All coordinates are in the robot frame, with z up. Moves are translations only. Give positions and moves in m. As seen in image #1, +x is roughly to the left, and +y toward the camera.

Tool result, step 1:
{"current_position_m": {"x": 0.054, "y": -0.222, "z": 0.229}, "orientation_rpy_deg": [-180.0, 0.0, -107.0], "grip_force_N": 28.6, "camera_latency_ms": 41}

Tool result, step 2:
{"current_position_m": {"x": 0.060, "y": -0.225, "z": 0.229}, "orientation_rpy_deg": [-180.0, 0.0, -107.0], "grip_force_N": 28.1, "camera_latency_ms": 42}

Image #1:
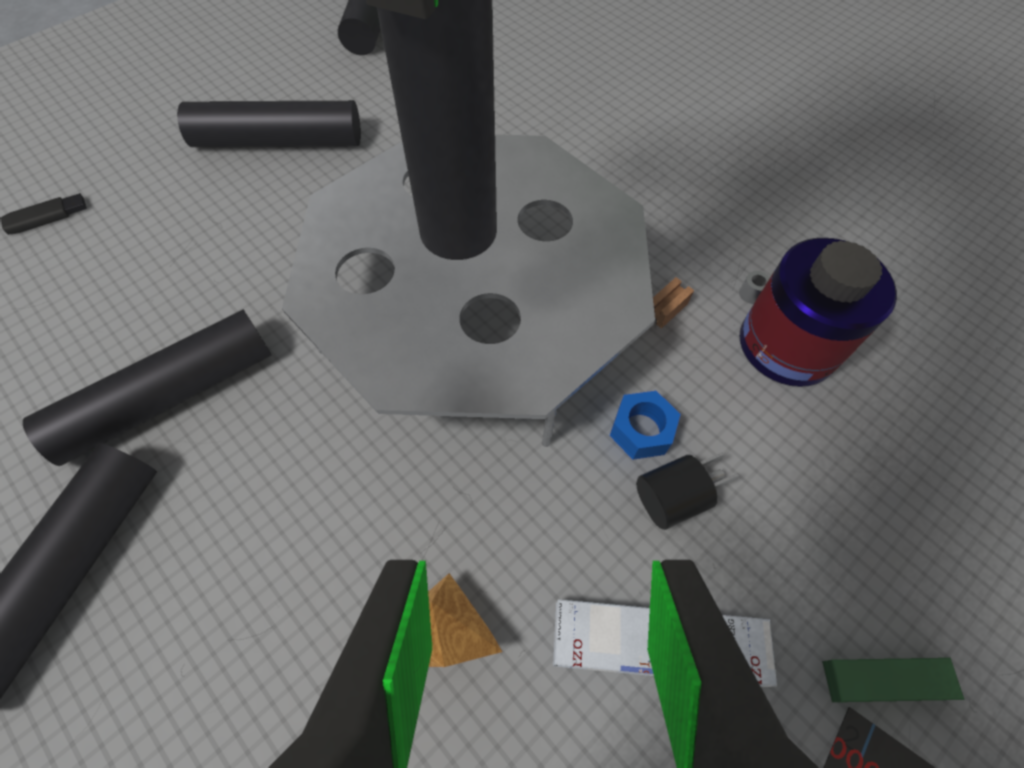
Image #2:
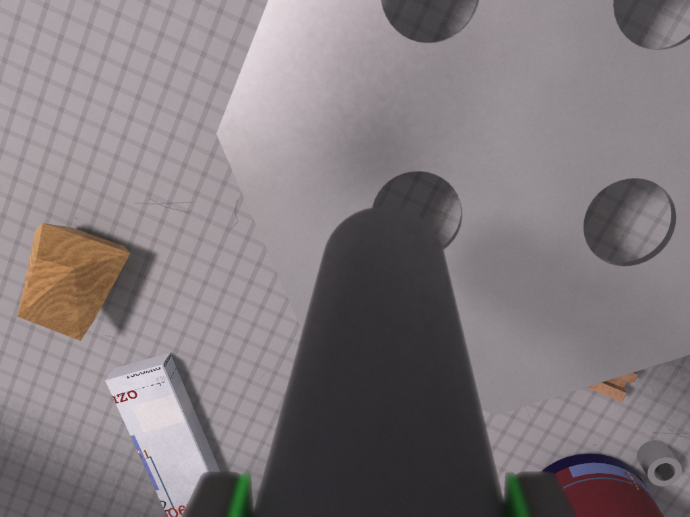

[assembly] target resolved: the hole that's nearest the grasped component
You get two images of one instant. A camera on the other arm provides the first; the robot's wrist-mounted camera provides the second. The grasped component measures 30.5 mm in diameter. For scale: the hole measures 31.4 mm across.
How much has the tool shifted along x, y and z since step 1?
{"x": 0.006, "y": -0.003, "z": 0.000}
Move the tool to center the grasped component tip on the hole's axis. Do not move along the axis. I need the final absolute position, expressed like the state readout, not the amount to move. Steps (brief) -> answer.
Now at {"x": 0.060, "y": -0.225, "z": 0.229}
Move by {"x": -0.010, "y": -0.010, "z": 0.000}
x: 0.060 - 0.010 = 0.050
y: -0.225 - 0.010 = -0.235
z: 0.229 + 0.000 = 0.229
Answer: {"x": 0.050, "y": -0.235, "z": 0.229}
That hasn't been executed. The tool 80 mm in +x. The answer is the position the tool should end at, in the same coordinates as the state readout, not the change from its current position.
{"x": 0.140, "y": -0.225, "z": 0.229}
